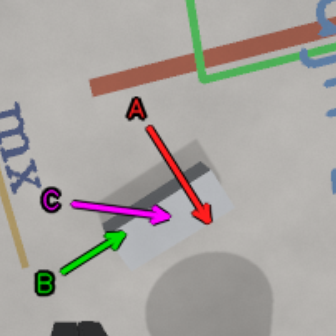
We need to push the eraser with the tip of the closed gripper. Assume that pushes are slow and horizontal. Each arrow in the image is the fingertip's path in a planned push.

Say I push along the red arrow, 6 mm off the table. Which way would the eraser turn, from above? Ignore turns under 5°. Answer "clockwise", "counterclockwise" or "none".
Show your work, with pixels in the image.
The push goes from (149, 128) to (207, 220).
In the image, it goes mostly down.
The center of mass is at (166, 216).
The push's line passes right of the center of mass.
Pushing down, right of the center of mass, turns it clockwise.
Answer: clockwise
